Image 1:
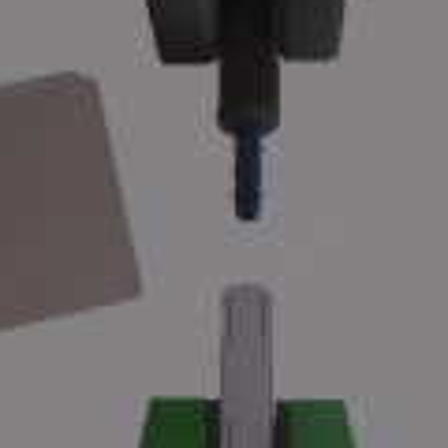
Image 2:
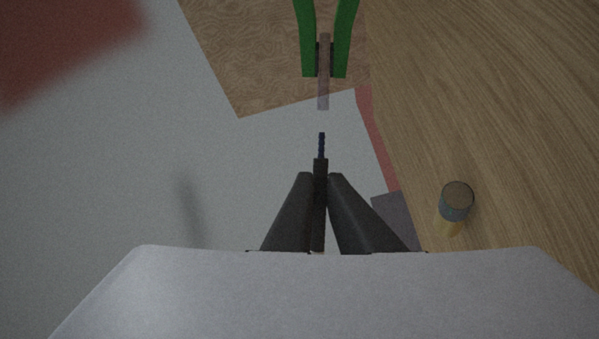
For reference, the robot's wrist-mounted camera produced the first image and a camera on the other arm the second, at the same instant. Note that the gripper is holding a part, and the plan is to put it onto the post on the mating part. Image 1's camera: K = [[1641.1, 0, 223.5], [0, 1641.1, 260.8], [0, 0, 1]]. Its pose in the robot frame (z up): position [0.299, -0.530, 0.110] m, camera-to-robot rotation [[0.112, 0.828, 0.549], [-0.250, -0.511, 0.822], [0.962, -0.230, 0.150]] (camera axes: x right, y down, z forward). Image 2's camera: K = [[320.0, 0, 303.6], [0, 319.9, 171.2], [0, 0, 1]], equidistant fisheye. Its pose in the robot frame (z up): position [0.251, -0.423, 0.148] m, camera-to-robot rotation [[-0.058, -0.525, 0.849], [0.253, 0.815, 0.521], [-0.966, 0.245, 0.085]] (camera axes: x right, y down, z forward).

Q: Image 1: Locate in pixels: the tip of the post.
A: (247, 215)
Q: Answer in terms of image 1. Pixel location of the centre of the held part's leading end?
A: (247, 294)
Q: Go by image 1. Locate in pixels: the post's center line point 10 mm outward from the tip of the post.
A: (247, 280)
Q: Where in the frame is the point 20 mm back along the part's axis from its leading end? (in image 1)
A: (246, 435)
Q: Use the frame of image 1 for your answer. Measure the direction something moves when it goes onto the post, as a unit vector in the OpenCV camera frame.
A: [0.01, -0.87, 0.48]
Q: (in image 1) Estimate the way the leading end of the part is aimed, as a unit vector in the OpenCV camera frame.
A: [0.01, -0.87, 0.48]
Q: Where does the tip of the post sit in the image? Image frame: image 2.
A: (321, 132)
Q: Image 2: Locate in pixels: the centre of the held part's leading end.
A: (322, 110)
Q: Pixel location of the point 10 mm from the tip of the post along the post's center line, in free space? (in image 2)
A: (322, 114)
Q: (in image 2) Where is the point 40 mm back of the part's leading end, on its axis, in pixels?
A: (324, 43)
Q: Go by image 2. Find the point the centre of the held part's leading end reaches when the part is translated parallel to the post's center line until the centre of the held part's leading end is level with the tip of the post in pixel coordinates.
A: (322, 132)
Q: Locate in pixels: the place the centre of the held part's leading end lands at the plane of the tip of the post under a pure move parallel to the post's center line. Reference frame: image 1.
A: (247, 211)
